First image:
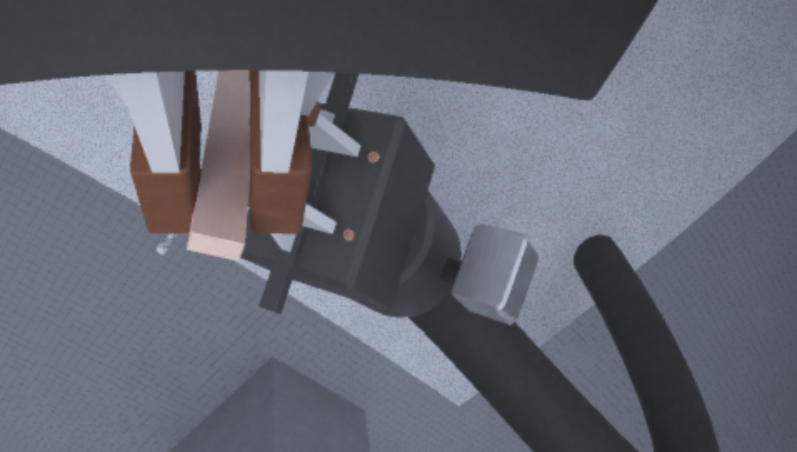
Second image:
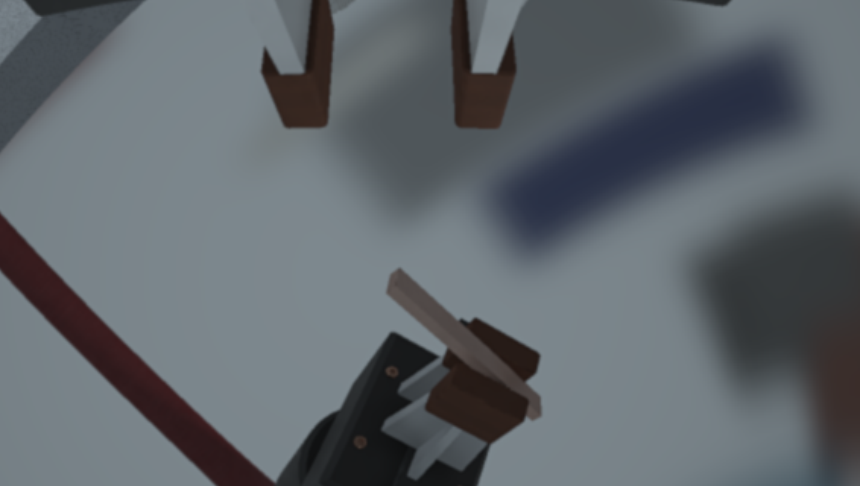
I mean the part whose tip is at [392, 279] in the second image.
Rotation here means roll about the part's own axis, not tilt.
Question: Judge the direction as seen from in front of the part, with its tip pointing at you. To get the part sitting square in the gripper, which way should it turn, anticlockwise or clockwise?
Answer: clockwise
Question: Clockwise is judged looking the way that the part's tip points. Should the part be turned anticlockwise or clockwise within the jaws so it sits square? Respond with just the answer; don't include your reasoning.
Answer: anticlockwise
